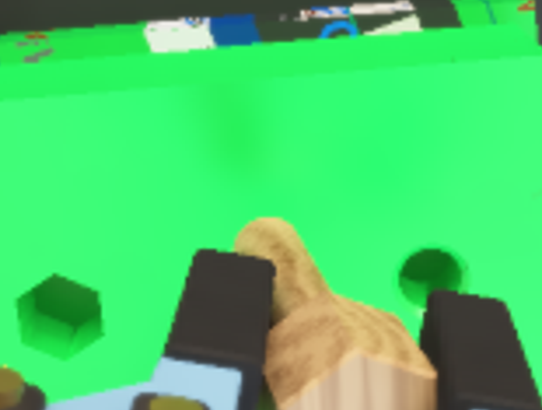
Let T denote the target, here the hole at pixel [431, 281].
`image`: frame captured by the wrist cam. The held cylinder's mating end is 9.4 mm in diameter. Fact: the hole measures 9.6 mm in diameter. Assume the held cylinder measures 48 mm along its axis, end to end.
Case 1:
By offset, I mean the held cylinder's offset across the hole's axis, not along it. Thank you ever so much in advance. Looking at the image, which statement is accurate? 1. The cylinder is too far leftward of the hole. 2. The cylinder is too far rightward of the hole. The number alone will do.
1

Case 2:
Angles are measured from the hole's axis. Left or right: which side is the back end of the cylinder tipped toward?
Right

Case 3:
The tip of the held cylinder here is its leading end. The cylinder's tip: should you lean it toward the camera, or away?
away

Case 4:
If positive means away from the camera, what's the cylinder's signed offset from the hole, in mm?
-14 mm
